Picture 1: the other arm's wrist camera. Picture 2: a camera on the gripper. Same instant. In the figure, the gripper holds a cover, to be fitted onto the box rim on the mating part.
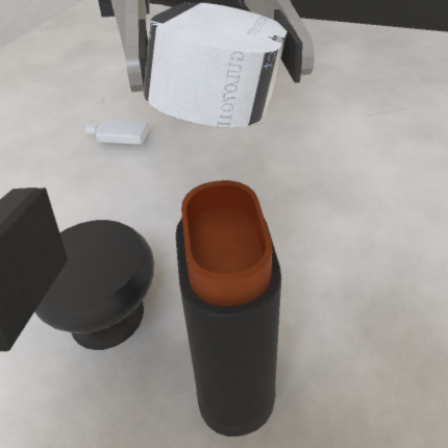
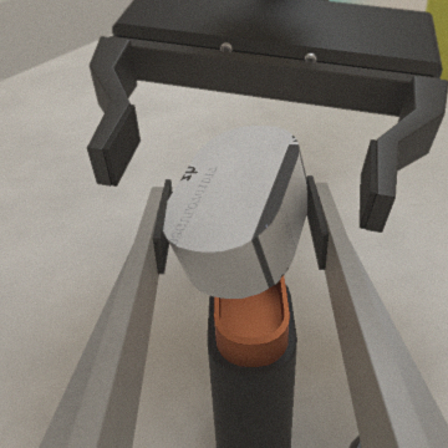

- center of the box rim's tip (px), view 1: (224, 224)
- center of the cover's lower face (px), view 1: (213, 90)
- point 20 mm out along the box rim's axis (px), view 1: (221, 166)
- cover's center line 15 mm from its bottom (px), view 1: (224, 27)
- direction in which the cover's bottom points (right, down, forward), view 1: [-0.20, 0.87, 0.45]
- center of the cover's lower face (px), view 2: (249, 226)
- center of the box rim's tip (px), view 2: (250, 293)
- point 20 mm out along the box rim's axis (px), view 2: (250, 243)
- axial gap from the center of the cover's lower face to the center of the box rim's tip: 35 mm
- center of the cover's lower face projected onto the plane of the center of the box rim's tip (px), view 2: (251, 322)
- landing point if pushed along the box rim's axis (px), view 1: (220, 197)
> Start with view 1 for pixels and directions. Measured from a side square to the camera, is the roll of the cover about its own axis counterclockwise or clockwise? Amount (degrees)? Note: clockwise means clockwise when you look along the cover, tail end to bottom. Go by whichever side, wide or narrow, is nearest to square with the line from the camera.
clockwise, 10 degrees
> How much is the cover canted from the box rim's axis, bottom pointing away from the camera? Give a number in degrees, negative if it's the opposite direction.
-8
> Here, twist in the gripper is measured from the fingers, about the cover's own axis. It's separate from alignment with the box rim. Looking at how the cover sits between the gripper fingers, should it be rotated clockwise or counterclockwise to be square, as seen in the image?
Counterclockwise
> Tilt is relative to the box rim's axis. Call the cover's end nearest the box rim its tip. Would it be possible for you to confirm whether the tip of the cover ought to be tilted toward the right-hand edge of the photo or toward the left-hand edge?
It ought to be tilted toward the right-hand edge.
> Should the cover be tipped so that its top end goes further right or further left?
left
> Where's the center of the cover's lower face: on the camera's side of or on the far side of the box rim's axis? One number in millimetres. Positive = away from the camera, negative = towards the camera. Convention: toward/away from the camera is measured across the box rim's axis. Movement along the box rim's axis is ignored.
11
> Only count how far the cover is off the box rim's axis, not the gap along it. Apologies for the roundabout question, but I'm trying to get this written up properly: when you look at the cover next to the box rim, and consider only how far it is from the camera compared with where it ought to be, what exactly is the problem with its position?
It's too far from the camera
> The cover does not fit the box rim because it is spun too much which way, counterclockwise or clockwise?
clockwise
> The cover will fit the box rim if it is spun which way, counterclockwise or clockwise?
counterclockwise
